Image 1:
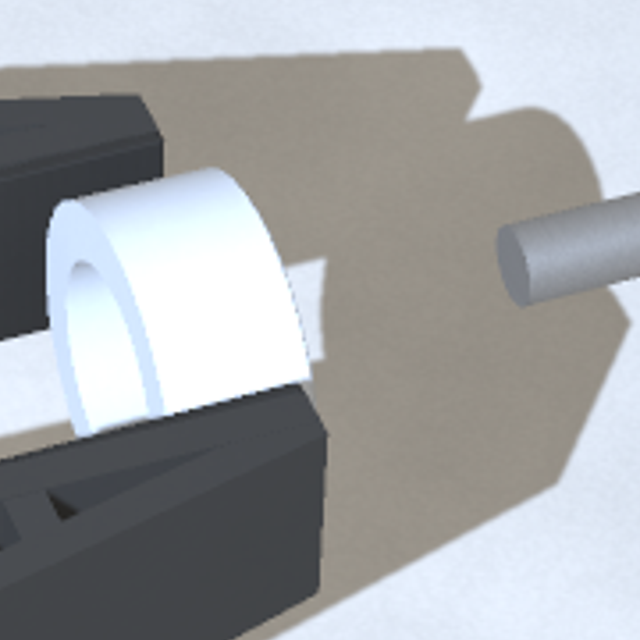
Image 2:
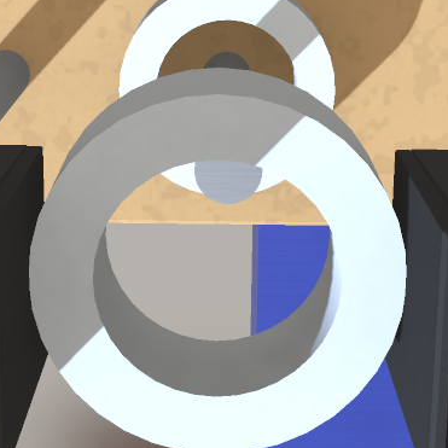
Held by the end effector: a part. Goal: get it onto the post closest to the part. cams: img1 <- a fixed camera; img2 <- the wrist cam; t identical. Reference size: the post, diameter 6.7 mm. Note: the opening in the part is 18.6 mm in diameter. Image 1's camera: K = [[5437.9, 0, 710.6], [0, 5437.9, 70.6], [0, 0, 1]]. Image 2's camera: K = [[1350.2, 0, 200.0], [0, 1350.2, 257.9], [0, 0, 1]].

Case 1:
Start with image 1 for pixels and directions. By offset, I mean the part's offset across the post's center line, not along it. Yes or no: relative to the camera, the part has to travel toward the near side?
No
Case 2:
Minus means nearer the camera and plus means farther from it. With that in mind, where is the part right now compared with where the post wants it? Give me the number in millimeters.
-0.7 mm
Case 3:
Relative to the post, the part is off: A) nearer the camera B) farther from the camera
A
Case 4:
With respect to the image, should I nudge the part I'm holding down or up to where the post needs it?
up
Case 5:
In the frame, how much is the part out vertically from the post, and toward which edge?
0.7 mm, toward the bottom edge
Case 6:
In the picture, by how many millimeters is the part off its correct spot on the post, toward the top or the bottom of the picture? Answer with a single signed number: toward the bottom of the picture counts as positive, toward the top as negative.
+0.7 mm
